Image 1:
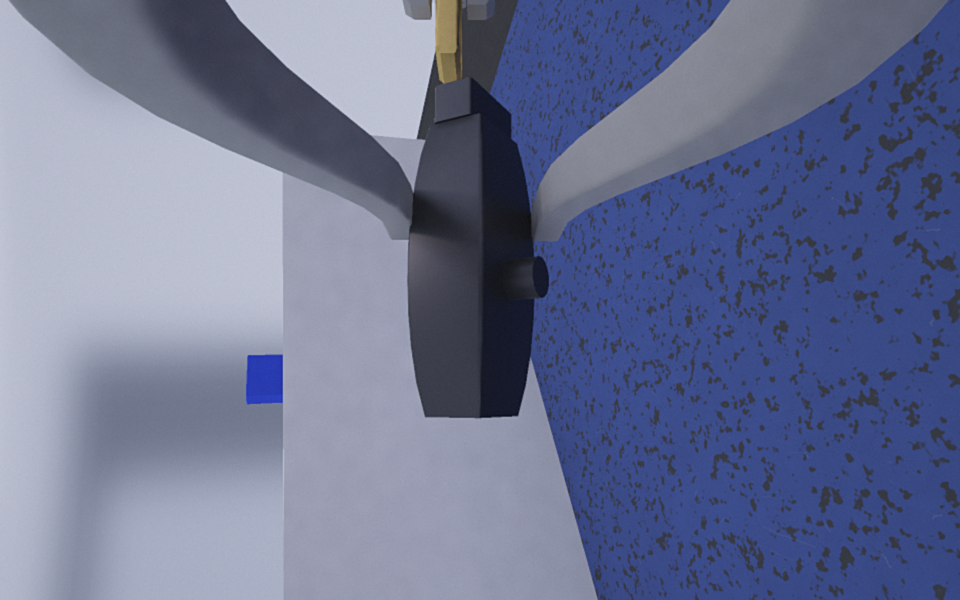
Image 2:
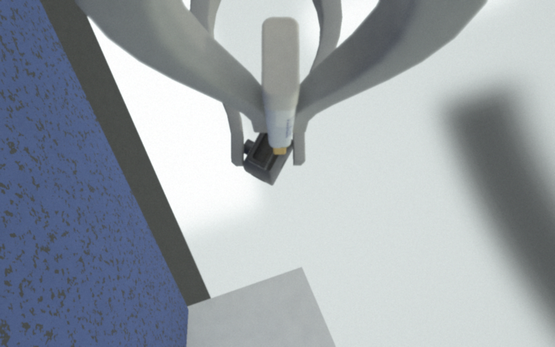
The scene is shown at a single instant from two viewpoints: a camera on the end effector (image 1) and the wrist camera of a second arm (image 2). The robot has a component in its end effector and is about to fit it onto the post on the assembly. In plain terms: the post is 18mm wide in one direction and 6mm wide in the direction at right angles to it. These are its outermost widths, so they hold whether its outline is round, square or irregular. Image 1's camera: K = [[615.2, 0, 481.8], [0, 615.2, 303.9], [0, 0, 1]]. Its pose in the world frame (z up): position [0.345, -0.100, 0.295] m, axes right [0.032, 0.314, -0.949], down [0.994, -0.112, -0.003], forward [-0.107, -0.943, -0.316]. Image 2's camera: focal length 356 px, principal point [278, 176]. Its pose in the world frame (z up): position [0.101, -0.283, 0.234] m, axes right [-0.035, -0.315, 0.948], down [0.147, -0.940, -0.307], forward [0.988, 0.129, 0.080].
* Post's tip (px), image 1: [449, 69]
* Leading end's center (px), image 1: [475, 100]
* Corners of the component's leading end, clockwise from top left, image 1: [434, 85], [471, 75], [512, 114], [478, 122]
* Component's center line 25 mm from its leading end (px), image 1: [474, 194]
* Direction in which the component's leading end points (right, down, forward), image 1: [0.00, -0.99, 0.15]
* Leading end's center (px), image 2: [266, 144]
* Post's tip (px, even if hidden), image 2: [279, 136]
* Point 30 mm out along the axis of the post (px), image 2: [279, 149]
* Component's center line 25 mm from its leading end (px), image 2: [268, 152]
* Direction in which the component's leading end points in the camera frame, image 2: [0.00, -0.10, -0.99]
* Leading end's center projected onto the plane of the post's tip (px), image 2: [266, 140]
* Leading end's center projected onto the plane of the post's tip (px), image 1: [475, 73]
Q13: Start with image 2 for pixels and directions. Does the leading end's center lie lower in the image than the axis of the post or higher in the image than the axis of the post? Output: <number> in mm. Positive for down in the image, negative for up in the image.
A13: 2.1
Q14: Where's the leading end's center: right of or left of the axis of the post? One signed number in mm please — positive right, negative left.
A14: -6.6
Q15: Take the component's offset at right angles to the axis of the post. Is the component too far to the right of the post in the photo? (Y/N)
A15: N
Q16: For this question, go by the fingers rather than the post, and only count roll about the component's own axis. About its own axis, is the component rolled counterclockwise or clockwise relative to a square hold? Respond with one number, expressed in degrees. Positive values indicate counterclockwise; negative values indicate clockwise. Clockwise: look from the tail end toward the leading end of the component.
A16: 29
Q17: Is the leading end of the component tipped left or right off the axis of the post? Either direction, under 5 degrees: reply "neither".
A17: neither
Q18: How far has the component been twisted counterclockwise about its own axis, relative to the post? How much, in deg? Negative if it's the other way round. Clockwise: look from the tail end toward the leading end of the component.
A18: 28
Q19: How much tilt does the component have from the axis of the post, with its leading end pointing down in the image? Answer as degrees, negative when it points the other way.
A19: 2
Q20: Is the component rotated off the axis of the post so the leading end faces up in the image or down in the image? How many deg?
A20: 2 degrees down
